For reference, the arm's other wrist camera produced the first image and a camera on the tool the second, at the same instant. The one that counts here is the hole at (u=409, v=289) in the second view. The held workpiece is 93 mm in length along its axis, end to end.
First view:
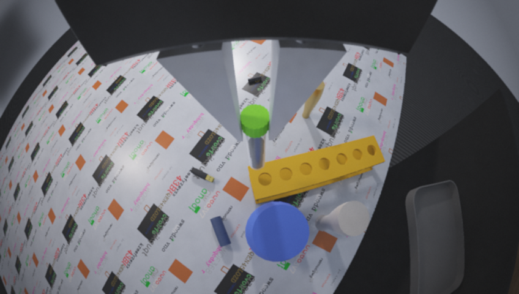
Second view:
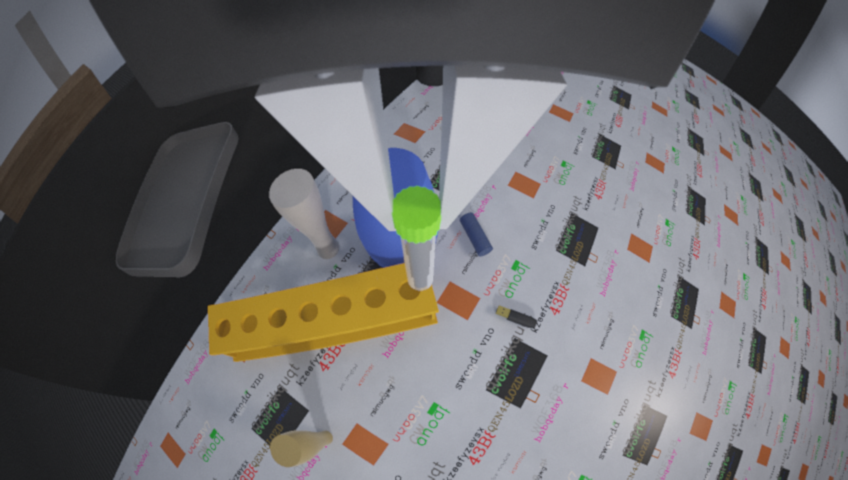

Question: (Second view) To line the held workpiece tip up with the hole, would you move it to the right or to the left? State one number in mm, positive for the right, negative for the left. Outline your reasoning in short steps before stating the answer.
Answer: Tip at [420, 278], hole at [409, 289]
Gap along the axis ≈ 43.9 mm
Pushed straight in, it lands at [422, 297]
Its miss has a component of 11.2 px to the right
Scale that way ≈ 1.25 px/mm
Offset = 11.2 / 1.25 = 9.0 mm
Answer: -9.0
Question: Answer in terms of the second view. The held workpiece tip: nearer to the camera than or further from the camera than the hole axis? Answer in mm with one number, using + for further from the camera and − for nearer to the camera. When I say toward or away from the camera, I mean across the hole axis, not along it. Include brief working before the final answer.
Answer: The second view: tip at [420, 278], hole at [409, 289]
The first view: tip at [257, 163], hole at [265, 179]
Let g be the gap along the axis, d the offset away from the second view's camera, and s the offset to the right in the second view
s ≈ 9.0 mm
In the second view it looks 5.7 mm out along the axis: 0.32 g + 0.95 d - 0.05 s = 5.7
In the first view it looks 16.1 mm out along the axis: 0.25 g - 0.93 d - 0.28 s = 16.1
Solving: g = 43.7 mm, d = -8.3 mm
Answer: -8.3
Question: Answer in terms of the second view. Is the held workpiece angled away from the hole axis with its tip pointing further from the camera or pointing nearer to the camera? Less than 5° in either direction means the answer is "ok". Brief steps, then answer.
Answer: If it were straight, the held workpiece would be seen about 20° from end-on
It's seen about 18° from end-on
Its back end leans 20 - 18 = 2° nearer to the camera, so its tip points further from the camera
Answer: ok
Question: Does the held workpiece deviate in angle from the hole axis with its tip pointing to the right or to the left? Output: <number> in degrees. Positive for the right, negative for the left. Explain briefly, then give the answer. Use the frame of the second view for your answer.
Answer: Tip at [420, 278]
50 mm back along its center line: [418, 248]
If it were straight, that would be at [417, 246]
The difference has a component of 0.9 px to the right
At about 1.88 px/mm, that's 0.9 / 1.88 = 0.5 mm
Its back end leans asin(0.5 / 50) = 1° that way, so its tip points to the left
Answer: -1
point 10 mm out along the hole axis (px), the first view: [265, 177]
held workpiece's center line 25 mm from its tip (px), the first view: [256, 154]
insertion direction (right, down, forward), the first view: [-0.01, 0.40, 0.92]
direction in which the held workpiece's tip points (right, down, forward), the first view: [0.01, 0.43, 0.90]
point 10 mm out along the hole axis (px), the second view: [408, 285]
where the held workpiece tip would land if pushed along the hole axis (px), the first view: [257, 174]
